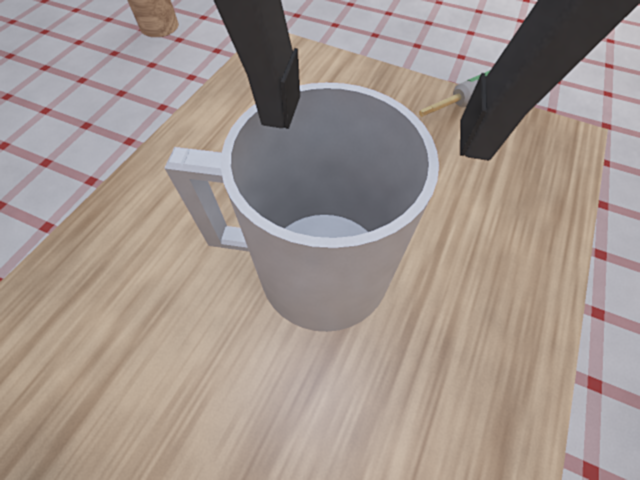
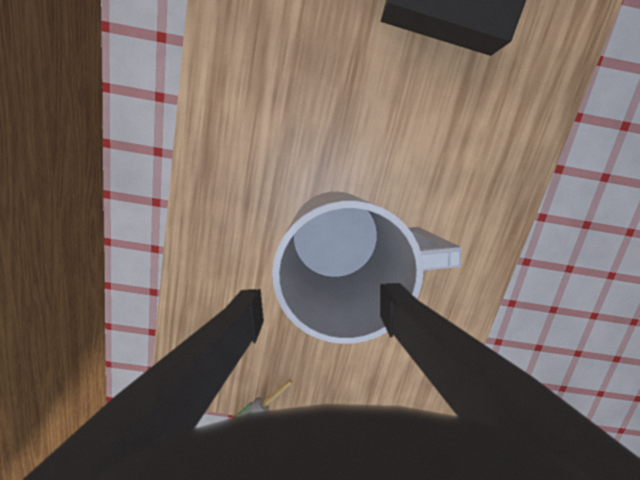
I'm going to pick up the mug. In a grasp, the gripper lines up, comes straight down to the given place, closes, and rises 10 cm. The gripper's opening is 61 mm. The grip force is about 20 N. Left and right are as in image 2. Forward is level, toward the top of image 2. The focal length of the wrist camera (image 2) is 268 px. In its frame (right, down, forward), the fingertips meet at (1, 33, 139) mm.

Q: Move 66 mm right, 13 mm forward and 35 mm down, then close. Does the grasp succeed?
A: Yes
